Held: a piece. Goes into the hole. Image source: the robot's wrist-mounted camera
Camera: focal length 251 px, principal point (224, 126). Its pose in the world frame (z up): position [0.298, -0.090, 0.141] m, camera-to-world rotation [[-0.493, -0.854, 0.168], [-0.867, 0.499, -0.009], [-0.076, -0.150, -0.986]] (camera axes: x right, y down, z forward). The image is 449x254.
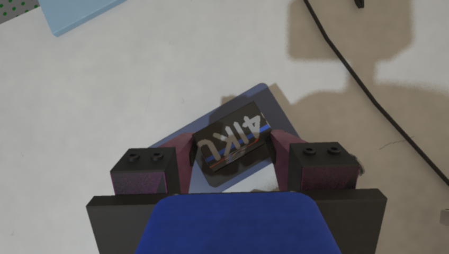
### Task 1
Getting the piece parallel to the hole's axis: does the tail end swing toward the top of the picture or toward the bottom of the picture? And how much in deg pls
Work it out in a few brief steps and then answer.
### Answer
Lower end at (232, 145)
30 mm back along its center line: (231, 135)
If it were straight, that would be at (229, 141)
The difference has a component of 6.1 px toward the top of the picture
At about 1.94 px/mm, that's 6.1 / 1.94 = 3.1 mm
Its tail end leans asin(3.1 / 30) = 6° that way, so its lower end points toward the bottom of the picture
=> 6 degrees down
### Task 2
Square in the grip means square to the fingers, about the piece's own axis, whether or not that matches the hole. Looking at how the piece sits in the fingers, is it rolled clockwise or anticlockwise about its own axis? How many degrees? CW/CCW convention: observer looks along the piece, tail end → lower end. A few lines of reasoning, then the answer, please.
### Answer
Across its lower end, its midline runs from (208, 158) to (255, 132)
Square in the fingers, that would run from (204, 146) to (259, 144)
So it's rolled about 28° anticlockwise
=> 28 degrees anticlockwise
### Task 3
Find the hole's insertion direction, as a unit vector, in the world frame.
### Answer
[0.00, 0.00, -1.00]
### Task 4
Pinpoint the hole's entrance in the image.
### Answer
(232, 145)
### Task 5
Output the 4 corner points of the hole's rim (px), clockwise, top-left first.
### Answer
(200, 147), (249, 118), (264, 143), (214, 172)
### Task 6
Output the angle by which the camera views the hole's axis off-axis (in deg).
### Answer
5
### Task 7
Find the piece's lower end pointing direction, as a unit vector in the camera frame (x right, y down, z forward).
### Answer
[0.03, 0.25, 0.97]
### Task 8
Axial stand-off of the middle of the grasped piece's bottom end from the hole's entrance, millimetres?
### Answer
Unclear from nearly end-on: roughly 0 to 5 mm. A look from the side would settle it.
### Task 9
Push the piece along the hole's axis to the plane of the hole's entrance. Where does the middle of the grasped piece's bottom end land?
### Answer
(232, 145)
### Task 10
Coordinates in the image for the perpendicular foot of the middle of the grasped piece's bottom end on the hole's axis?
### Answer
(232, 145)
